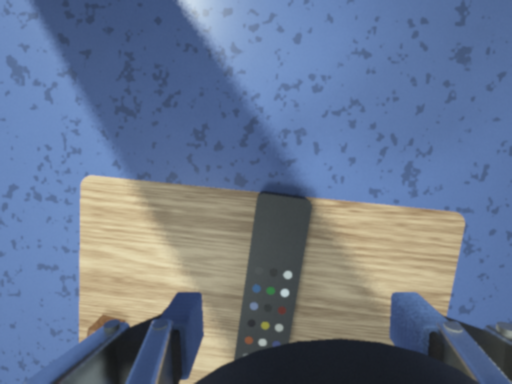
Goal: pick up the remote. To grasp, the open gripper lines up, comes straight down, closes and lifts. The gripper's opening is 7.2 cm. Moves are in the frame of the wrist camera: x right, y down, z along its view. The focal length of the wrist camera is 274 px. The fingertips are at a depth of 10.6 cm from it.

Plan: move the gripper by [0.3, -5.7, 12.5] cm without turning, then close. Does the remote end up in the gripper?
No.
